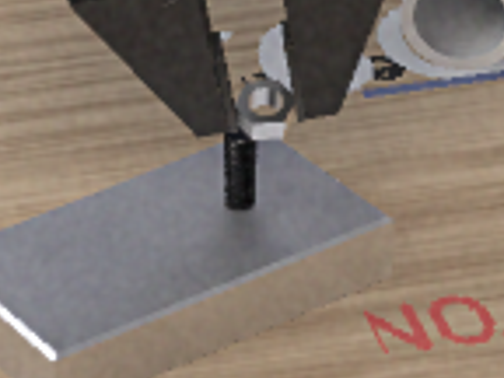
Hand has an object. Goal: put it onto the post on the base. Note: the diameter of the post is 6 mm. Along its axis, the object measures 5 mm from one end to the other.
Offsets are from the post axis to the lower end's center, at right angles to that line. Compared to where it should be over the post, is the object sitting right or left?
right
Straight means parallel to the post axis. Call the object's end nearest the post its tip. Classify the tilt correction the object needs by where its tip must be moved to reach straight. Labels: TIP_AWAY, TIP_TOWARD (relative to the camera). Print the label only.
TIP_TOWARD
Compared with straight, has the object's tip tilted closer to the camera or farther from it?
Farther from the camera.
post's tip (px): [240, 132]
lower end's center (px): [265, 118]
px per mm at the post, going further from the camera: 3.0
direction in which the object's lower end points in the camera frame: [0.17, 0.57, 0.80]
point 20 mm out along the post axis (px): [242, 38]
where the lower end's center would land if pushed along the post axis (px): [264, 132]
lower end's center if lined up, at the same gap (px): [240, 119]
